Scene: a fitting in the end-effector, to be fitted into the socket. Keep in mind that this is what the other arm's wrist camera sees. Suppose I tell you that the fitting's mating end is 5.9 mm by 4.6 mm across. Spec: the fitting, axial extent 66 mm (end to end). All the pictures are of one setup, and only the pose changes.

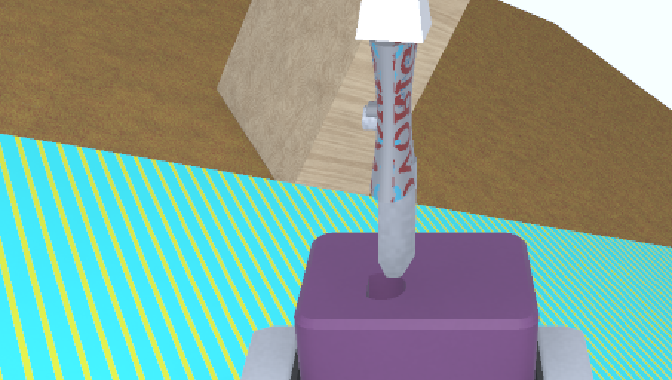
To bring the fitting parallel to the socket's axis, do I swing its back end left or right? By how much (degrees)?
left, 2°

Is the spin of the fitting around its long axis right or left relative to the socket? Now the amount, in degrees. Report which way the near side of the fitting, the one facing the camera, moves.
left, 6°

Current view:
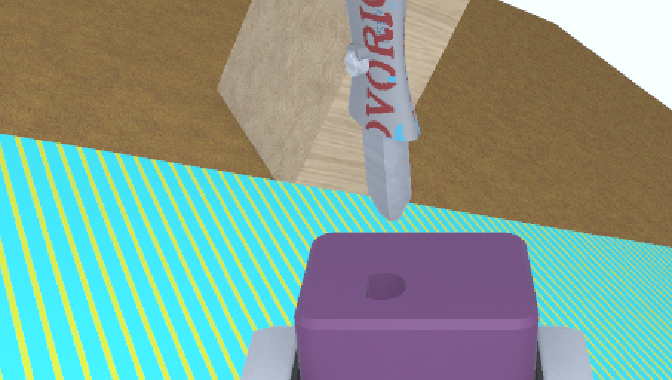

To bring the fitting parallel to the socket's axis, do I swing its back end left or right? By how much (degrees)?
right, 2°

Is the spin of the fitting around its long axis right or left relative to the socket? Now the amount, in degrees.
right, 36°

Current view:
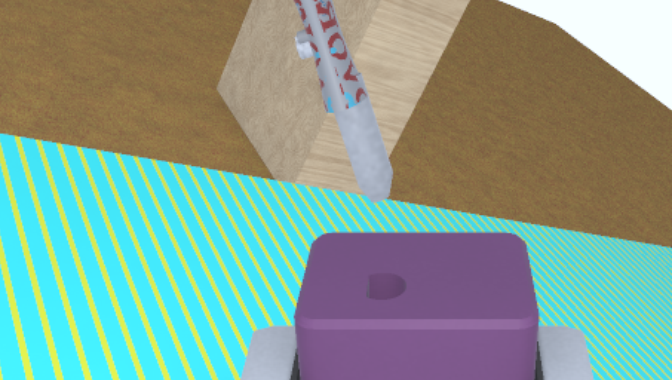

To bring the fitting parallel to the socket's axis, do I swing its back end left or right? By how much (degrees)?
right, 15°

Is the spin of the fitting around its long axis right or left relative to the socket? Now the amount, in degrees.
right, 1°

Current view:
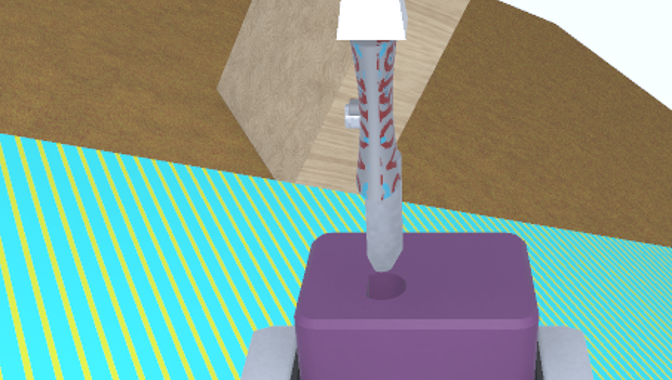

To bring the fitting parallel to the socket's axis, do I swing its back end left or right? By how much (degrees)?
0°

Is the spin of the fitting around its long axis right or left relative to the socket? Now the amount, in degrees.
0°

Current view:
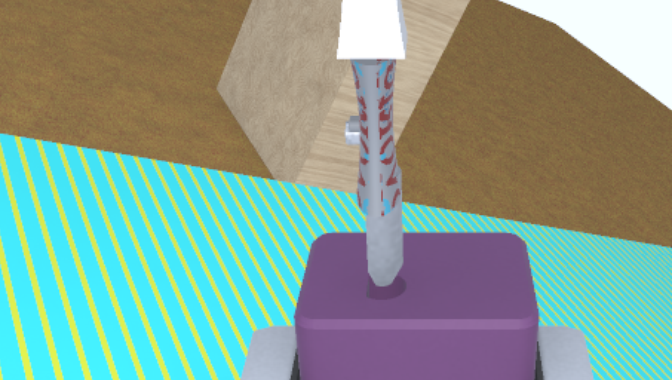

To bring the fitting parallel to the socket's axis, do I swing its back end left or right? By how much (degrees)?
0°

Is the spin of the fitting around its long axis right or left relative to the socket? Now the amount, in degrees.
0°

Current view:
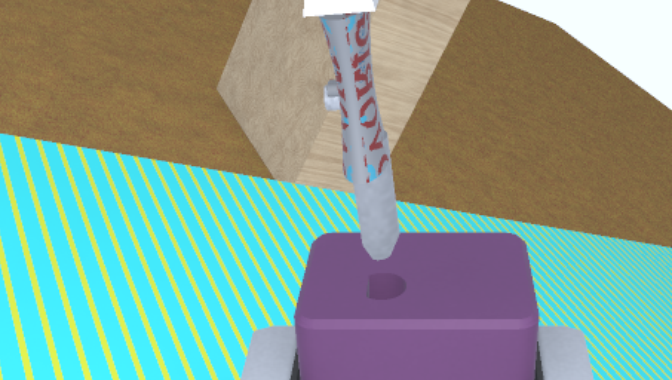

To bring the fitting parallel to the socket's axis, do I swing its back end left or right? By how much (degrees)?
right, 5°

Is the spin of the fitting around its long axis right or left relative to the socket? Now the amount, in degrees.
left, 2°

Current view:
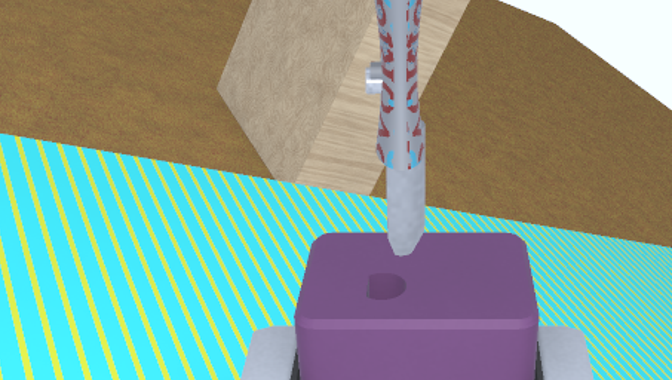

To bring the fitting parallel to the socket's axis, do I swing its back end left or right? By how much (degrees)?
left, 1°

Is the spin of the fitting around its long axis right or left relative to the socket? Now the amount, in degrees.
right, 4°

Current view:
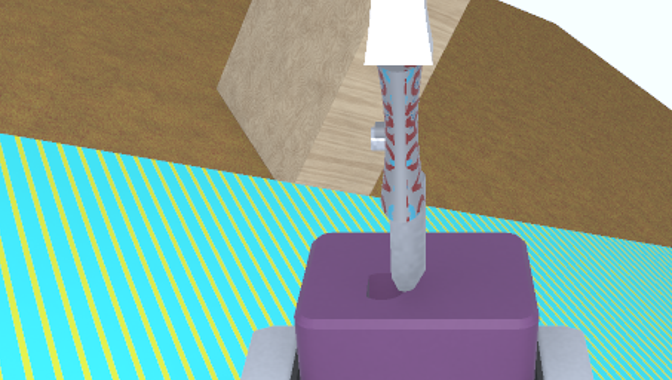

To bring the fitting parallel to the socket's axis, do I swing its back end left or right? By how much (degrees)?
0°

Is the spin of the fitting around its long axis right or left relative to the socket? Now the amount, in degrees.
0°
